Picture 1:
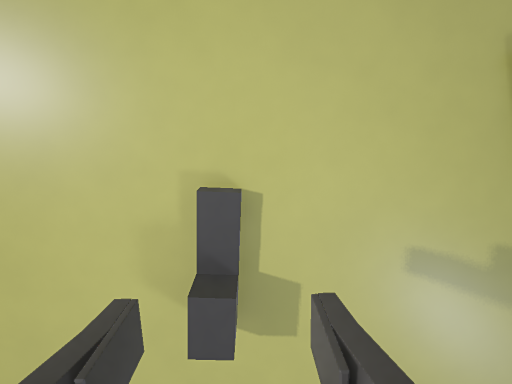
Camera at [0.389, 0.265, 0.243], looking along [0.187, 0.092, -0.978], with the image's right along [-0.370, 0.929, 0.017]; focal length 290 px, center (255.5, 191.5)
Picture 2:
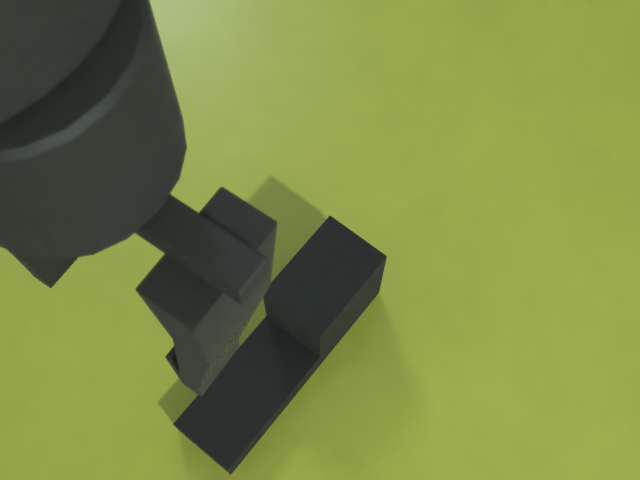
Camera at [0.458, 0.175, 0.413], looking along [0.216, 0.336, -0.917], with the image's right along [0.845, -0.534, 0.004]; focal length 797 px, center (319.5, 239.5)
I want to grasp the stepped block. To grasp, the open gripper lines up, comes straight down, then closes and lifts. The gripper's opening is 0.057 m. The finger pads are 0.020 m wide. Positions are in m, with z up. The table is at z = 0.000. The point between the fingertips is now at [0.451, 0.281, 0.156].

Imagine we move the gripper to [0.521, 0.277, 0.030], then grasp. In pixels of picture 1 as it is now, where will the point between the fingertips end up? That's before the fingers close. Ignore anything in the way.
[205, 291]

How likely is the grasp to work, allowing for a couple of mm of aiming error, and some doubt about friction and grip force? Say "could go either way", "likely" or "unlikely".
likely

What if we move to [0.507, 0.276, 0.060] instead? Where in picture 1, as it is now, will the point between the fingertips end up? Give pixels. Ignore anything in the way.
[204, 296]

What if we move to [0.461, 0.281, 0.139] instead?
[221, 313]
